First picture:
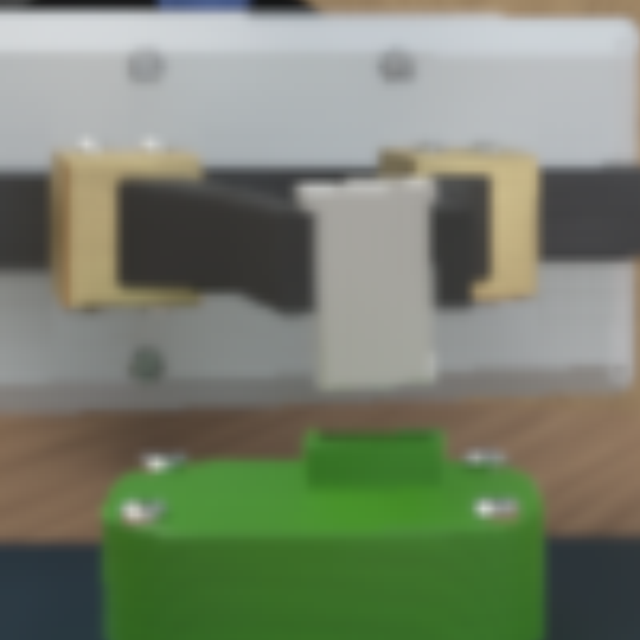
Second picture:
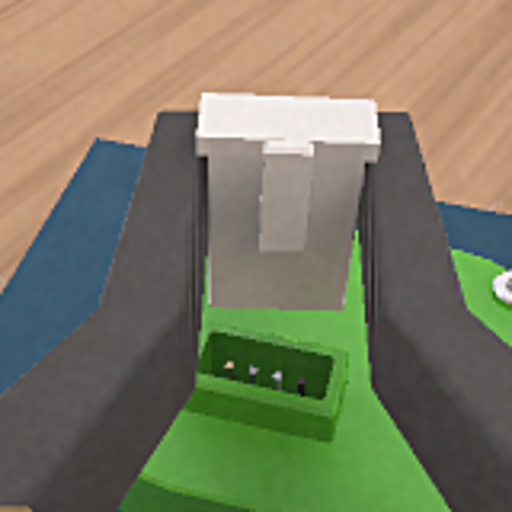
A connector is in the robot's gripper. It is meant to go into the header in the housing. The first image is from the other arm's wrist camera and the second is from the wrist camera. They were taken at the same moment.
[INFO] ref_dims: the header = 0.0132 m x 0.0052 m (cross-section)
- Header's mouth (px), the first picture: (374, 436)
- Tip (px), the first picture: (373, 383)
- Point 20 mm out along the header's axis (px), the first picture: (373, 261)
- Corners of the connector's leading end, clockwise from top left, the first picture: (312, 384), (424, 375), (435, 382), (321, 392)
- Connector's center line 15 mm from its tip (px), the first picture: (368, 249)
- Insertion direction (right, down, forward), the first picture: [-0.01, 0.99, 0.10]
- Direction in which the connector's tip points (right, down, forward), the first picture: [0.01, 0.99, 0.12]
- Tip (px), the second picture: (276, 290)
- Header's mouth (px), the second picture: (265, 364)
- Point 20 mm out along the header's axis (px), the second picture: (266, 229)
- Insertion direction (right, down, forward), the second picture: [-0.04, 0.73, 0.68]
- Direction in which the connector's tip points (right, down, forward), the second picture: [-0.07, 0.74, 0.67]
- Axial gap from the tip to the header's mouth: 7 mm
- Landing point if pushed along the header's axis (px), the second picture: (275, 332)
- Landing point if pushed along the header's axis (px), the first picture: (374, 443)

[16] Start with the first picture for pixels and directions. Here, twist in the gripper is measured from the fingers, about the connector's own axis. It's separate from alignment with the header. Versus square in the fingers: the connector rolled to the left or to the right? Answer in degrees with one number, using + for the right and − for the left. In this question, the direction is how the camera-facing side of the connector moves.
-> 0.0

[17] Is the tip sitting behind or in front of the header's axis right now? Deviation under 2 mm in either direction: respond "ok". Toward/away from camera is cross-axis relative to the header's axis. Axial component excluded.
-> In front

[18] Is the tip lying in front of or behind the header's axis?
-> In front

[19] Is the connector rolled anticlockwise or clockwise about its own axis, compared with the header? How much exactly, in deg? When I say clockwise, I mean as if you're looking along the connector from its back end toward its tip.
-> 13.9 degrees anticlockwise

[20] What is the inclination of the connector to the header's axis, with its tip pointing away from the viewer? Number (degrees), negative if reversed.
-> +1.2

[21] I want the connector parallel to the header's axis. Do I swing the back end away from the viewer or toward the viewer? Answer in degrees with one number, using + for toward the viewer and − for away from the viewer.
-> -1.2
